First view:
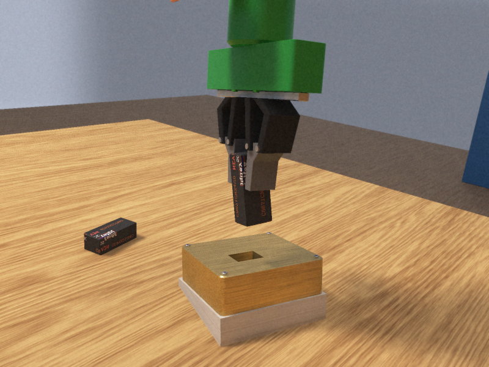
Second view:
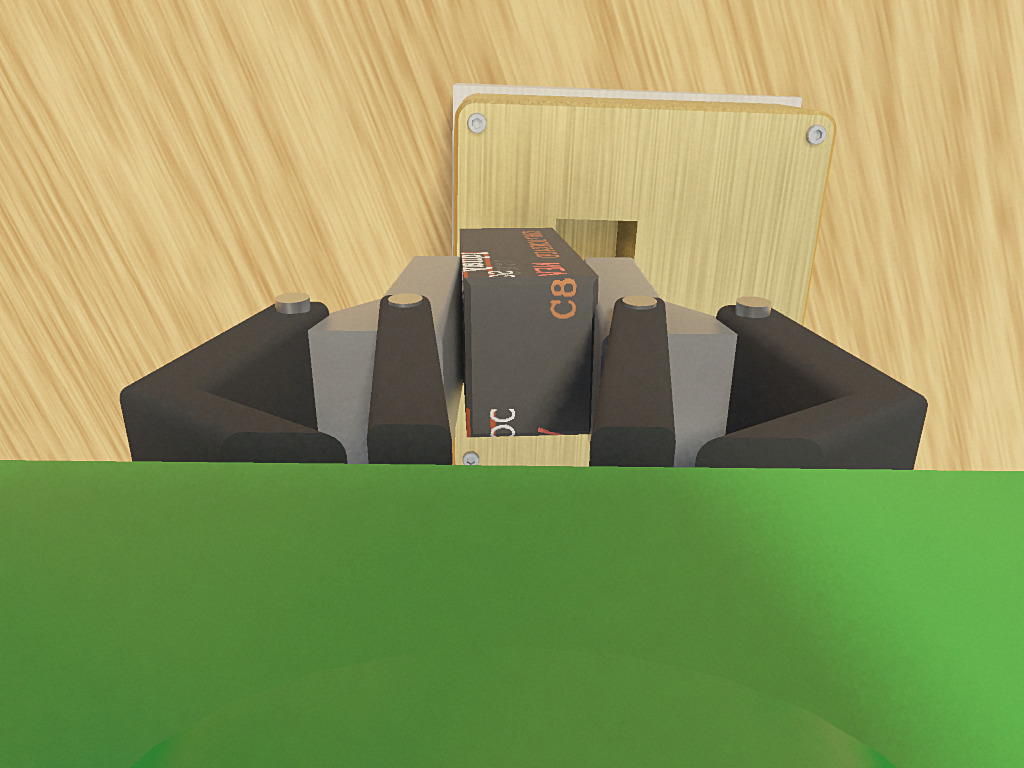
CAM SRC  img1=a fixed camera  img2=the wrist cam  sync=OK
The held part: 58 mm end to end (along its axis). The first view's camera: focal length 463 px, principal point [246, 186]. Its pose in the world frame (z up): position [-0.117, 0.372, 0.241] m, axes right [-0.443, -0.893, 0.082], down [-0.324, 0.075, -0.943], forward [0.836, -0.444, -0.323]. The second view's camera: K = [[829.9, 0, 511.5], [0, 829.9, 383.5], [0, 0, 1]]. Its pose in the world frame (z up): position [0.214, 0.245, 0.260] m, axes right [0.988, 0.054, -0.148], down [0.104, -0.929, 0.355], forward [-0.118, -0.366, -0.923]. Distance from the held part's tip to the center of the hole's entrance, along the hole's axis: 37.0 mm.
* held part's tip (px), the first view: [253, 222]
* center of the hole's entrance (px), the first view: [245, 256]
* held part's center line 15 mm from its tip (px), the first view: [252, 204]
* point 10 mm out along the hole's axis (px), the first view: [245, 245]
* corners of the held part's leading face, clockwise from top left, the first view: [236, 222], [259, 218], [270, 221], [247, 226]
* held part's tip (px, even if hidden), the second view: [505, 285]
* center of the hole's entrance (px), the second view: [593, 269]
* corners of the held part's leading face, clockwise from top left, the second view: [463, 232], [547, 231], [545, 335], [465, 337]
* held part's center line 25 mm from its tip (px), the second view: [514, 311]
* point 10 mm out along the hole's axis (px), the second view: [598, 279]
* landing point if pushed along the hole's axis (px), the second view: [503, 248]
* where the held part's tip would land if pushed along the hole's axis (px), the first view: [253, 265]
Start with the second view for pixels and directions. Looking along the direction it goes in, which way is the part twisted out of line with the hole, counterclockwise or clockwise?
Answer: It's twisted 2° counterclockwise out of line.
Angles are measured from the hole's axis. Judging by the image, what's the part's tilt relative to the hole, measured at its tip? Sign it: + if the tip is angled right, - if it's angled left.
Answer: -3°
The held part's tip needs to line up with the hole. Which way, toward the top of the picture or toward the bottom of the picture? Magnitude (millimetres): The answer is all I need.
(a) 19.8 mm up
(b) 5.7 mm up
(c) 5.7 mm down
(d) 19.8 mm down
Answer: c
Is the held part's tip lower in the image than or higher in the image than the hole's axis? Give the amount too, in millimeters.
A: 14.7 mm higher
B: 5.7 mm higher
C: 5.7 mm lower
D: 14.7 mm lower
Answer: B
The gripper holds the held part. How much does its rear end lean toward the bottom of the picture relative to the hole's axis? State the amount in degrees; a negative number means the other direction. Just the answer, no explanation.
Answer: -4
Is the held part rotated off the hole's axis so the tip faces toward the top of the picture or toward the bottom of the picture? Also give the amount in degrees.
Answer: 4° down
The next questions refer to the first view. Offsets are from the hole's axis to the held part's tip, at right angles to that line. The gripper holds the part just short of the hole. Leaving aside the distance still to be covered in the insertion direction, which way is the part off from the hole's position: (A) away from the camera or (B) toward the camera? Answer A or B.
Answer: B
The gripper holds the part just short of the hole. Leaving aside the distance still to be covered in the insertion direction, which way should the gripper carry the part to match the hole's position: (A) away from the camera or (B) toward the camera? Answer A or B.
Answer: A
